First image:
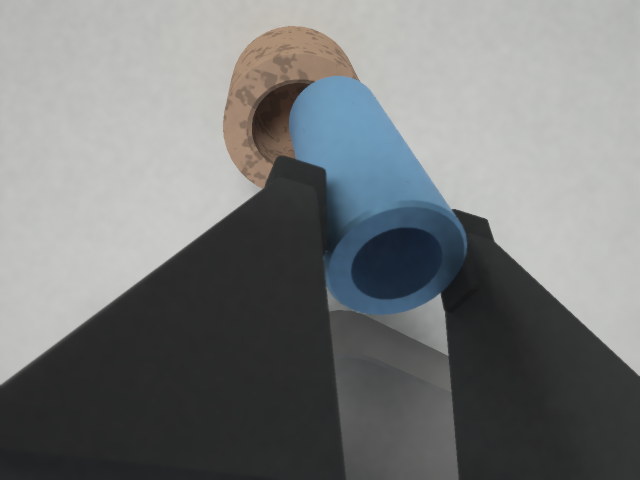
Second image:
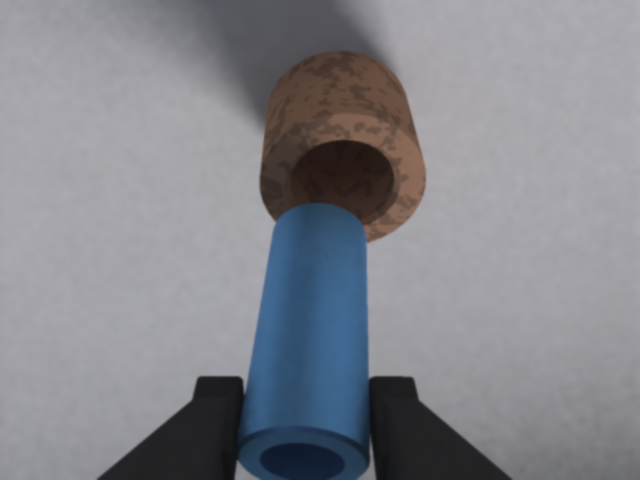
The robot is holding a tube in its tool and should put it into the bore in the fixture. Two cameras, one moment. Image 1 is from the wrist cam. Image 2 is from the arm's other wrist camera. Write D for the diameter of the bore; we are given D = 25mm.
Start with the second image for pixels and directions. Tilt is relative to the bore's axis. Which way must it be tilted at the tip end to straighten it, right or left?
left
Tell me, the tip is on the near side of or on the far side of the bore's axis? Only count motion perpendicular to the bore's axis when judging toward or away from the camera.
Far side
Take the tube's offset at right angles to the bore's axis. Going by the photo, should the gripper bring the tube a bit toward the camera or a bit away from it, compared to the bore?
A bit toward the camera, 8.2 mm.
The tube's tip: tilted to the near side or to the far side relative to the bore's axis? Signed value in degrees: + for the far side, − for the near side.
0
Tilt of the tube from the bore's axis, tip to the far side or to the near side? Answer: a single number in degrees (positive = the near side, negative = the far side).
0
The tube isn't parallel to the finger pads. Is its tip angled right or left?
Right
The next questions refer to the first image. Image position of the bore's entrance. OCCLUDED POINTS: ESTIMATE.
(299, 132)
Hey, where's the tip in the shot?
(334, 122)
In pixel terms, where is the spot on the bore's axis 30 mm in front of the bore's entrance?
(306, 188)
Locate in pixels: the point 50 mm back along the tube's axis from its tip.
(389, 249)
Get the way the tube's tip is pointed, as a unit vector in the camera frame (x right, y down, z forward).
[-0.15, -0.60, 0.79]
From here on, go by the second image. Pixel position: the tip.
(319, 239)
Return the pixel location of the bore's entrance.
(342, 187)
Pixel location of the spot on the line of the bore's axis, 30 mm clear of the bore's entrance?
(349, 279)
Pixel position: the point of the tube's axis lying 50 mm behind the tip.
(303, 439)
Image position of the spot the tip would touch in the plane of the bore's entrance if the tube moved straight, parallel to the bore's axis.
(318, 214)
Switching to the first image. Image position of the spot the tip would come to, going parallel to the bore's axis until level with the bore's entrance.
(330, 109)
